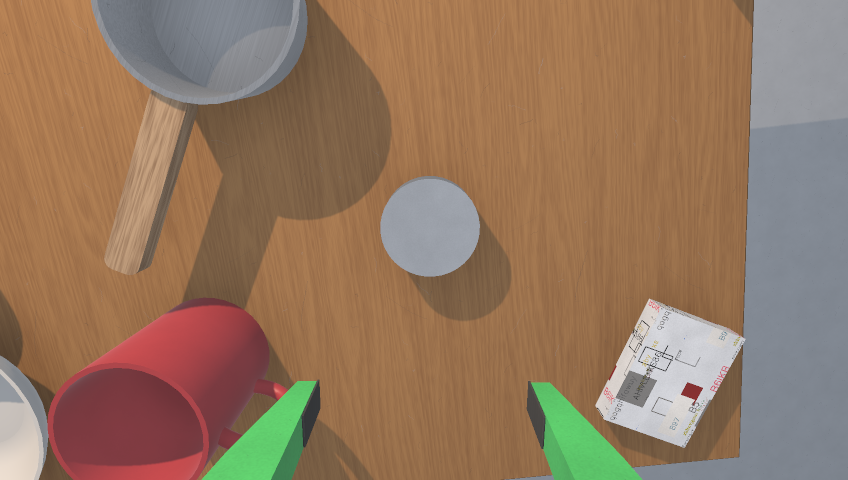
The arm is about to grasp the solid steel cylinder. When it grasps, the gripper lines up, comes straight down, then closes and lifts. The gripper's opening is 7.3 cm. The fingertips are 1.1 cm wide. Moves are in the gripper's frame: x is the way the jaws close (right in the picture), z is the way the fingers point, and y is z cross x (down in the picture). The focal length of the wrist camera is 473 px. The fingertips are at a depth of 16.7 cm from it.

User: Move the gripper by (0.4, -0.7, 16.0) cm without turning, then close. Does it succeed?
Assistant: No
